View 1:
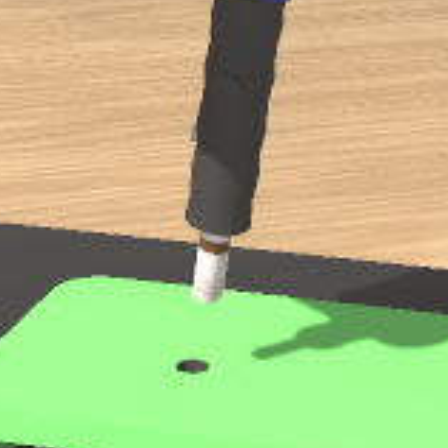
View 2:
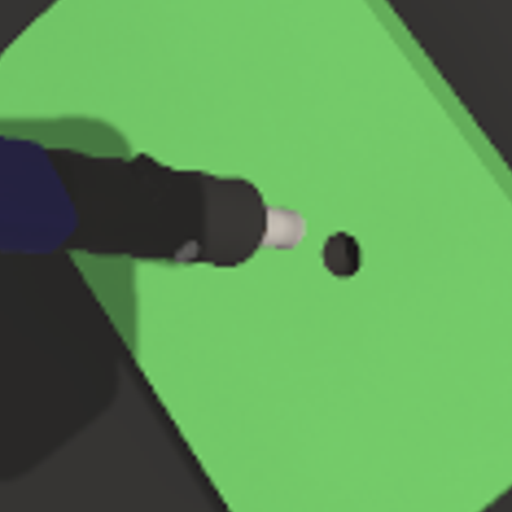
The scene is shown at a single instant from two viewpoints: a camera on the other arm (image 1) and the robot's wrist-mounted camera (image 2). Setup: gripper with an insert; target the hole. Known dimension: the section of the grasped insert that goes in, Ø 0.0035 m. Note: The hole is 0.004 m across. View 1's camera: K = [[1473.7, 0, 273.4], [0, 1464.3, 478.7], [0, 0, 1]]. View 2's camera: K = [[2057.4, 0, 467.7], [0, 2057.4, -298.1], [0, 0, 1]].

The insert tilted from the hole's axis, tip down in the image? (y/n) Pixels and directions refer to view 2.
Yes
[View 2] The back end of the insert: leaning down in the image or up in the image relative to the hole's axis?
Up
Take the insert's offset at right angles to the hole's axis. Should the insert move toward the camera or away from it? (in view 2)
away
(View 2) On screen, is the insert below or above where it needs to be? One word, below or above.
above
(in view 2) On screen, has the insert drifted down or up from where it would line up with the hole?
Up
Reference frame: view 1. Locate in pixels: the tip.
[207, 295]
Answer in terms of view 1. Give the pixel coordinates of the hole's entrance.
[192, 366]
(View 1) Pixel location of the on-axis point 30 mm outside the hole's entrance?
[189, 124]
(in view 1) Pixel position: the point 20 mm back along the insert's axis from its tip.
[229, 138]
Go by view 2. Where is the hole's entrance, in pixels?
[341, 255]
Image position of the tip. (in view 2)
[288, 229]
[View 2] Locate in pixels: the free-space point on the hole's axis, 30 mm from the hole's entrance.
[166, 309]
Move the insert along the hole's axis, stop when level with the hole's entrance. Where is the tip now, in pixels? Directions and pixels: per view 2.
[345, 214]
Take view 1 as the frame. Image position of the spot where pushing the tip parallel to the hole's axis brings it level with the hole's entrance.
[207, 378]
